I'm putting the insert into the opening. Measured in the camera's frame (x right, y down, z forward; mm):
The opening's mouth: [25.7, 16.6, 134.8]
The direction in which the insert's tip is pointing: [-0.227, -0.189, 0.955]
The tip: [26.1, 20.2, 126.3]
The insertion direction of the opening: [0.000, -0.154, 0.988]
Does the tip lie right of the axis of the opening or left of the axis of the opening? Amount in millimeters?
right, 0.5 mm

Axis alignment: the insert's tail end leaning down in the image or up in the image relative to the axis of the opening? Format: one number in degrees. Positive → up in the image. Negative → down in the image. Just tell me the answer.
-2

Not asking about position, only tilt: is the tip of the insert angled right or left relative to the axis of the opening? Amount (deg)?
left, 13°
